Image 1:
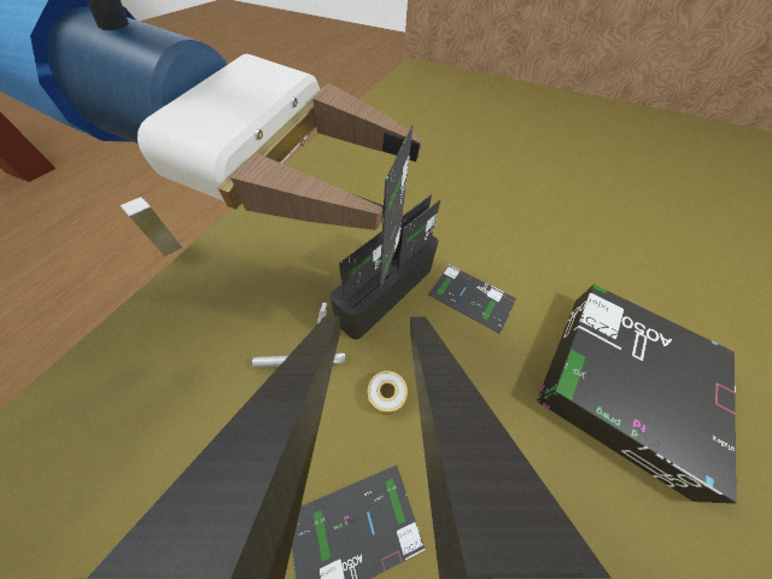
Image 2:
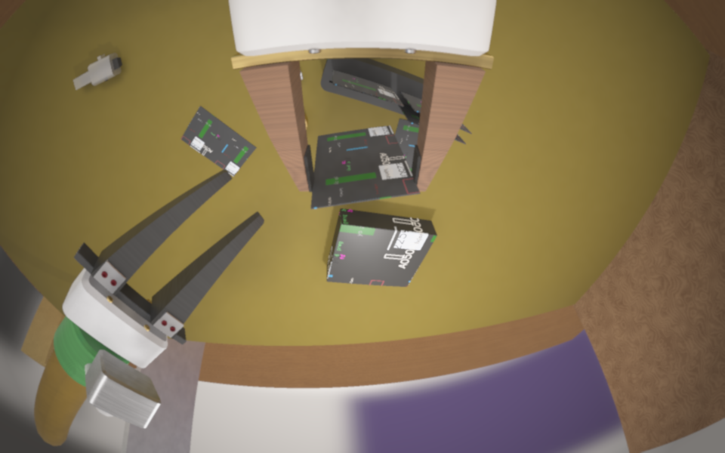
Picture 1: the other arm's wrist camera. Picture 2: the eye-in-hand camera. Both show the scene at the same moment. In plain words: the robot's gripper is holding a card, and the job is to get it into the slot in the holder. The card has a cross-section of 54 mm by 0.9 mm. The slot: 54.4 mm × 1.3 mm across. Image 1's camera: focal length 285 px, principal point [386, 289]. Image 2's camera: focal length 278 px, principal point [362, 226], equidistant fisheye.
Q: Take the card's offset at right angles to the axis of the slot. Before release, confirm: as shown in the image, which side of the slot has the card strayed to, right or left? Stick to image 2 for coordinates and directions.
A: Left

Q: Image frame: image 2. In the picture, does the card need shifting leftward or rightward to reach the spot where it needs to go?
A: It needs shifting rightward.

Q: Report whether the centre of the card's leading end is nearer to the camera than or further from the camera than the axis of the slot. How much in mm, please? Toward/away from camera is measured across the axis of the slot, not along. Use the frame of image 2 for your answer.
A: Further, 15 mm

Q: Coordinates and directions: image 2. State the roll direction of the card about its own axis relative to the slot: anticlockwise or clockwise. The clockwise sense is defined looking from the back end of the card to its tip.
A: Anticlockwise

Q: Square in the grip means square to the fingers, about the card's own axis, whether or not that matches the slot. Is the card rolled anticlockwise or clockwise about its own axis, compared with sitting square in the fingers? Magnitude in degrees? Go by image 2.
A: Anticlockwise, 6°

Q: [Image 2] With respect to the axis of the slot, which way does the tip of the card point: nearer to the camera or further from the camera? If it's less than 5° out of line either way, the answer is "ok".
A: ok
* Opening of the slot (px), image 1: [373, 289]
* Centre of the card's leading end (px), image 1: [390, 262]
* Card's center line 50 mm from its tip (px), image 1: [395, 208]
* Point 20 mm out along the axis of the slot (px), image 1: [373, 275]
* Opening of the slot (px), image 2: [358, 89]
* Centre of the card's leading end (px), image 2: [354, 130]
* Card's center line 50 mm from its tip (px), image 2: [359, 163]
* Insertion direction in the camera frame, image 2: [-0.09, -0.68, 0.73]
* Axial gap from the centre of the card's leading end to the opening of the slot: 55 mm
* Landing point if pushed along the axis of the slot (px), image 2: [350, 107]
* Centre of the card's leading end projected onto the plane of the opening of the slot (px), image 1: [386, 301]

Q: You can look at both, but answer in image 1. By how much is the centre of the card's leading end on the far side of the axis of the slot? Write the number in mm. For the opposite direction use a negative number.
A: -13

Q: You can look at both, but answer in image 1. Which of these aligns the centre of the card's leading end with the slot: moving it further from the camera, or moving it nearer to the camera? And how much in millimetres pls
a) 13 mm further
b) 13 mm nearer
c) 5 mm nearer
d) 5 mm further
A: a
